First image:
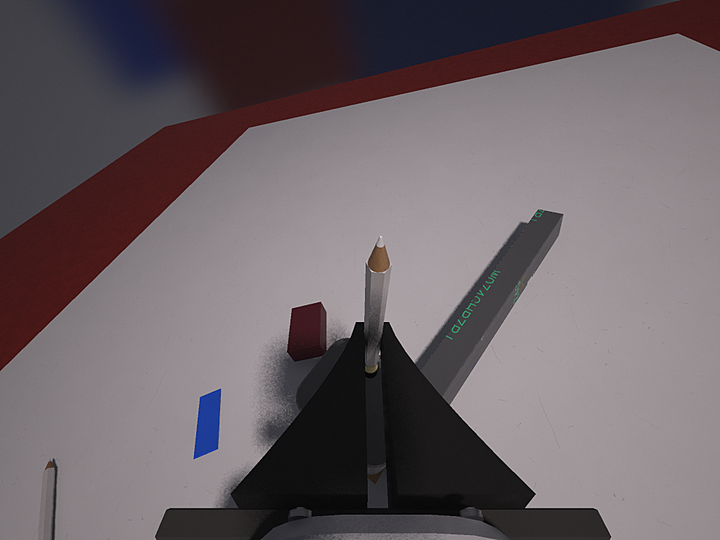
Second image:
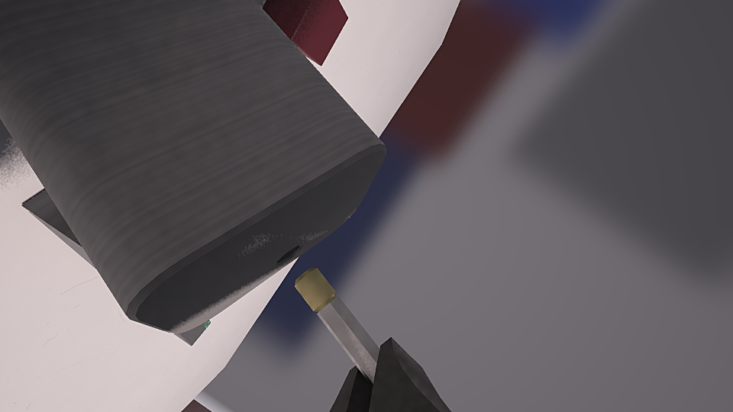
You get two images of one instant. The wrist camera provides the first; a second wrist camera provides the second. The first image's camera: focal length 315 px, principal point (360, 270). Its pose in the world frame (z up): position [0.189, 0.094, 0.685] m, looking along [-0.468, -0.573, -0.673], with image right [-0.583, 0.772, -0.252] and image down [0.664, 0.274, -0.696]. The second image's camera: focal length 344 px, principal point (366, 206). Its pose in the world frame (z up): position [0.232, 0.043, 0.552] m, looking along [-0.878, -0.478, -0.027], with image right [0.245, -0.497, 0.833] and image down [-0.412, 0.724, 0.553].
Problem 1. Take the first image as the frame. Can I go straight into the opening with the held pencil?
Yes. It's lined up and straight, so guide it straight in.
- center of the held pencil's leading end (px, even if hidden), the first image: (370, 366)
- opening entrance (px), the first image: (369, 370)
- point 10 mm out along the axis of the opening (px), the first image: (370, 364)
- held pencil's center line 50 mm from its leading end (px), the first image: (373, 321)
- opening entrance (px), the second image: (289, 255)
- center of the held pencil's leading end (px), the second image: (303, 274)
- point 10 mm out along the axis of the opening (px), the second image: (313, 286)
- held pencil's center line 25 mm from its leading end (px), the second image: (366, 356)
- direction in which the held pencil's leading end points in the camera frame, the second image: [-0.64, -0.75, 0.17]
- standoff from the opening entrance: 6.2 mm
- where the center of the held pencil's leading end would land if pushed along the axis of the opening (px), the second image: (289, 255)
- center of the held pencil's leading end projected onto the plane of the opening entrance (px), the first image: (369, 370)
